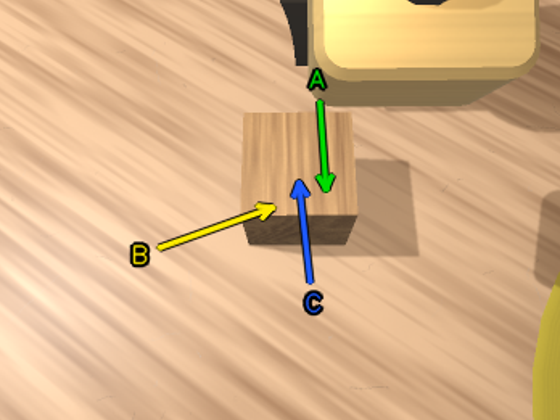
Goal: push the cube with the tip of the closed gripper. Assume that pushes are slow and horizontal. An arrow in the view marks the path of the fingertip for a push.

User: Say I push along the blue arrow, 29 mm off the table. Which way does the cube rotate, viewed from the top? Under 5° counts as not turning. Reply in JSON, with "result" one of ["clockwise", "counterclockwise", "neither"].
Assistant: {"result": "neither"}
